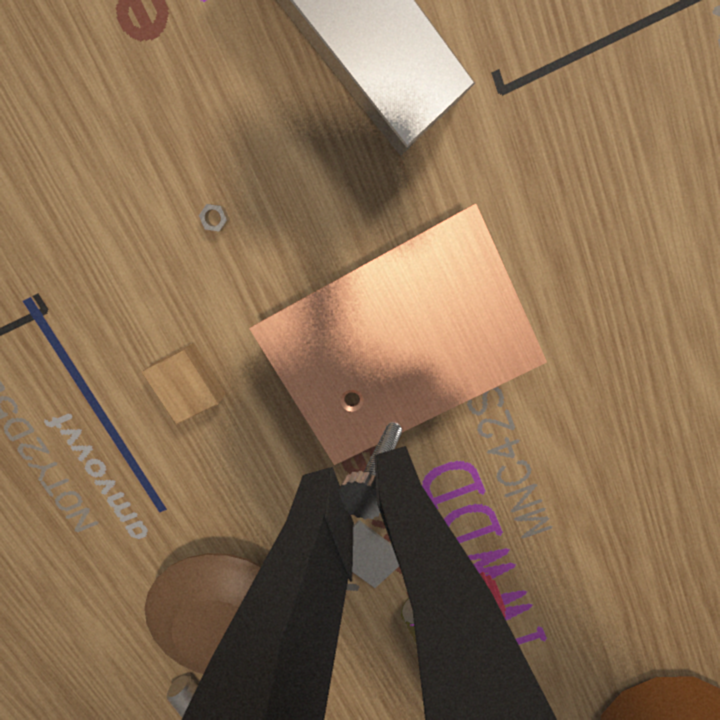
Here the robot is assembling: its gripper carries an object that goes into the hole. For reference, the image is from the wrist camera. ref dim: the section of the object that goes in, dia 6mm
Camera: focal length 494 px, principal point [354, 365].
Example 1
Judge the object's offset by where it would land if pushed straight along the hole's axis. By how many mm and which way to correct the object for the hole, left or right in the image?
15.5 mm left
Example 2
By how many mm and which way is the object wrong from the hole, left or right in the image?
15.5 mm right
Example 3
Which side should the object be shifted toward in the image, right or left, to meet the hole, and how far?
Left, 15.5 mm
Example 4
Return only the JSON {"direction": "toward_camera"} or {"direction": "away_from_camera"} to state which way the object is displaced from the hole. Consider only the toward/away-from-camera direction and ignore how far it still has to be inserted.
{"direction": "away_from_camera"}
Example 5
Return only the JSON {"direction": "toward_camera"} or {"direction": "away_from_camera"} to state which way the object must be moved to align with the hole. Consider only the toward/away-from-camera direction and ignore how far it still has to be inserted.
{"direction": "toward_camera"}
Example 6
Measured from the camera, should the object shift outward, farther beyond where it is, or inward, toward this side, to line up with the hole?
Inward
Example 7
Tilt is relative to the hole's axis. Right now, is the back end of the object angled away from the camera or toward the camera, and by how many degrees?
Away from the camera, 9 degrees
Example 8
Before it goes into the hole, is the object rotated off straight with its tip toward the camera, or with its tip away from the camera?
It's rotated with its tip toward the camera.
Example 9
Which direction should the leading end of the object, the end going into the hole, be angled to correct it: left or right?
left
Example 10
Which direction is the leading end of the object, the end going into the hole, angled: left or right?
right
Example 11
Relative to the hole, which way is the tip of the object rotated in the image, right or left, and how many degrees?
Right, 19 degrees
